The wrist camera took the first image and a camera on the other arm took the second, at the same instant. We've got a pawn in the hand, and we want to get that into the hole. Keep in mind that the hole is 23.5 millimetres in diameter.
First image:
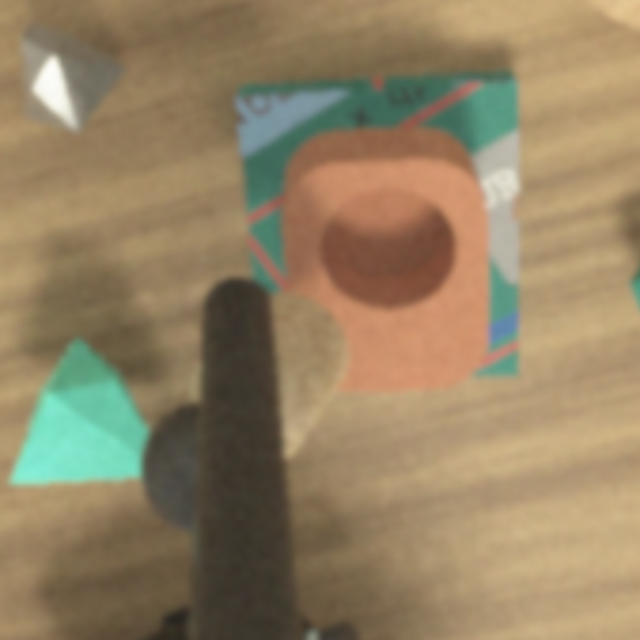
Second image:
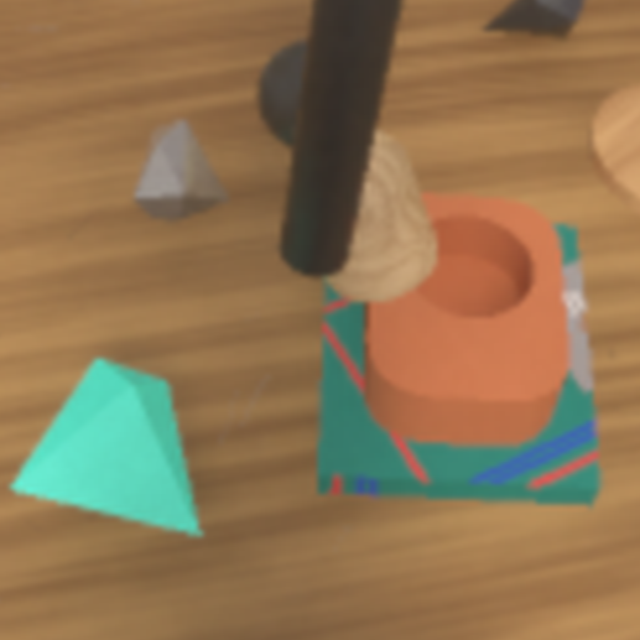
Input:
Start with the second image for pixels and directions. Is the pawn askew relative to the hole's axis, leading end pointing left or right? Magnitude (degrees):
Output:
19.5° right

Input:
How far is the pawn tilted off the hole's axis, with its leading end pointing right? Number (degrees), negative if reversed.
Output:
19.5

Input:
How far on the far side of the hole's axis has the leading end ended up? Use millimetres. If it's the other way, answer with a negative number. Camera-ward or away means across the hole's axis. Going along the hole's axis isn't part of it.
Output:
-12.4

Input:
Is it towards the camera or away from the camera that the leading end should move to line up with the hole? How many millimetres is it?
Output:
12.4 mm away

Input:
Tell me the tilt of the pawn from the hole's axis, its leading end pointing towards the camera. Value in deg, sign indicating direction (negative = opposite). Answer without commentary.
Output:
2.0

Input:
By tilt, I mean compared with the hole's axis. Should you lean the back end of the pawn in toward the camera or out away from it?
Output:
toward
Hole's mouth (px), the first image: [388, 250]
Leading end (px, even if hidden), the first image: [295, 344]
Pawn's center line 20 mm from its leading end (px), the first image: [248, 405]
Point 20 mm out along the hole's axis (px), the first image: [395, 310]
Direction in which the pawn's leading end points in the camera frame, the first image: [0.41, -0.24, 0.88]
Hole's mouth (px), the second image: [469, 265]
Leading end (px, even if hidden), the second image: [382, 260]
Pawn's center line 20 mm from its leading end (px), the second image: [348, 174]
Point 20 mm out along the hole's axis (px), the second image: [484, 191]
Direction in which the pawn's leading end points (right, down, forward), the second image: [0.32, 0.51, 0.80]
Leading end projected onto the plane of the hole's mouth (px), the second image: [377, 305]
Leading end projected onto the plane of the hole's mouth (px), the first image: [297, 305]

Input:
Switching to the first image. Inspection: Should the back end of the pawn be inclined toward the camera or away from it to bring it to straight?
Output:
The back end should be inclined 4.3° away from the camera.

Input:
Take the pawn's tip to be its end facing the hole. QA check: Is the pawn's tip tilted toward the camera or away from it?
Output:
The tip is tilted 4.3° away from the camera.

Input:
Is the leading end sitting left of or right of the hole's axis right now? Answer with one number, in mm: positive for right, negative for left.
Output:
-16.3

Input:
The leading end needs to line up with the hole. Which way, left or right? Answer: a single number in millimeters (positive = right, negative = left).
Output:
16.3
